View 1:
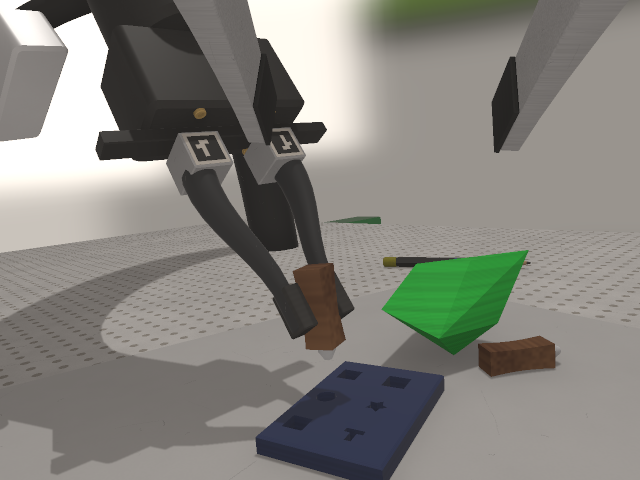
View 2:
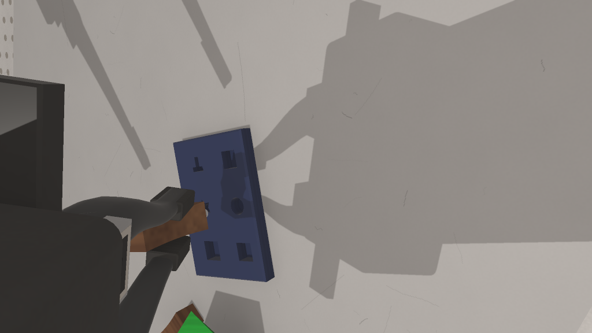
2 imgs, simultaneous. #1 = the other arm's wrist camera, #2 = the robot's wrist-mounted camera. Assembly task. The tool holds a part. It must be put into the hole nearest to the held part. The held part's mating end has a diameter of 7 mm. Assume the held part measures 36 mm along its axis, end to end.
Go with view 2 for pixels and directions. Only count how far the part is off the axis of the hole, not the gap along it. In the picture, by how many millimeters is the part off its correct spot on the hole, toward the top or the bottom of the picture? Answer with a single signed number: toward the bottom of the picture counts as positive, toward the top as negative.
-1 mm
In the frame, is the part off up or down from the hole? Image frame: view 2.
up
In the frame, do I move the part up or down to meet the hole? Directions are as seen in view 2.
down
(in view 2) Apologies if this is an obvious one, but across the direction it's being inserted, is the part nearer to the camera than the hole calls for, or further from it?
further
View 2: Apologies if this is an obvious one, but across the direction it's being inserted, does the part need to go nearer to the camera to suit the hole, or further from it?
nearer
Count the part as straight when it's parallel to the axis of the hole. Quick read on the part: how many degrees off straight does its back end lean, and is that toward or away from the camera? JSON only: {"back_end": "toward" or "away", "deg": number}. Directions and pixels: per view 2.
{"back_end": "toward", "deg": 5.2}
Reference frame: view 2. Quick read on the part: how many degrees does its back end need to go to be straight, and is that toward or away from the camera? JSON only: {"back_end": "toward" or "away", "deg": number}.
{"back_end": "away", "deg": 5.2}
